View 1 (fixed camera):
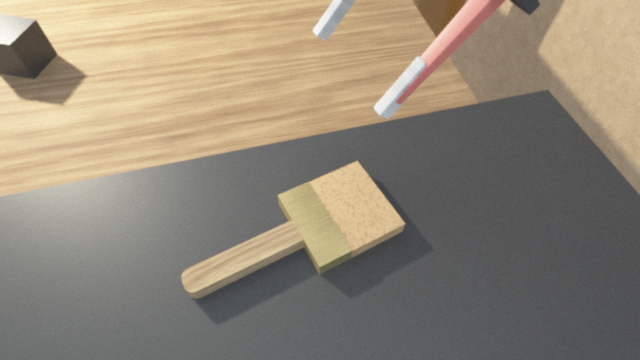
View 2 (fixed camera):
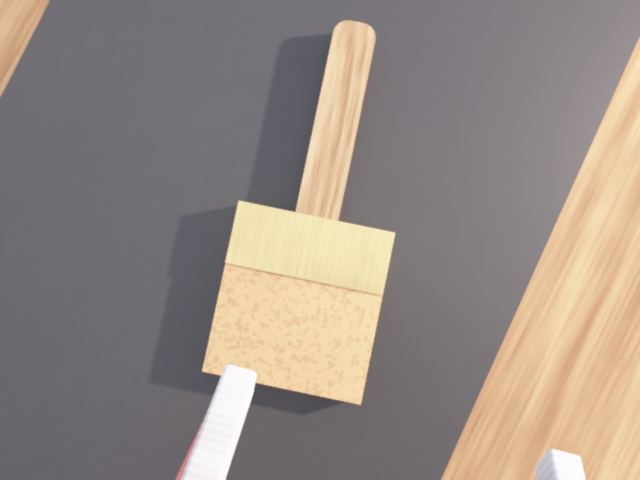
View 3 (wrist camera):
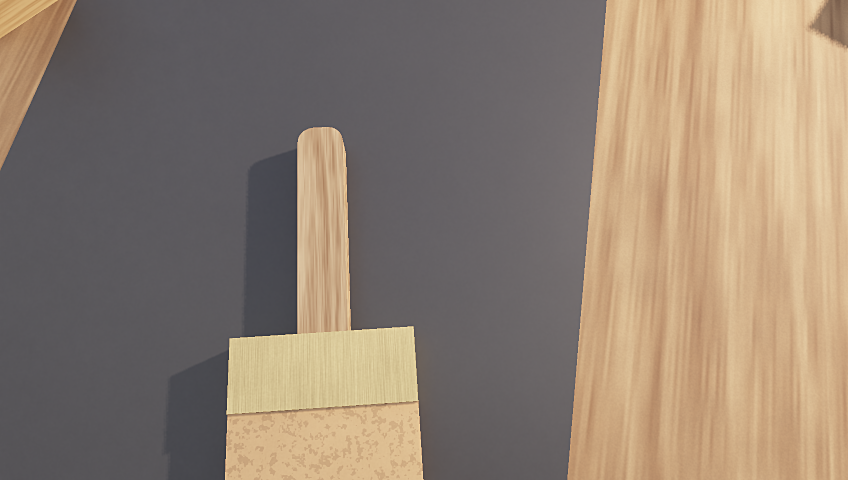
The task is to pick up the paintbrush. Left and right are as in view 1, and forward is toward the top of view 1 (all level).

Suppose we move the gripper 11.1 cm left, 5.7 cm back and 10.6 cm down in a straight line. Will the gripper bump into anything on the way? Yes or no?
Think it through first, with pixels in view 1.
Path of the gripper's tip: [347, 71] to [185, 240]
Height above the table: 11.1 cm to 0.6 cm
After 15.0 cm, a finger hits the paintbrush at [216, 270].
Answer: Yes
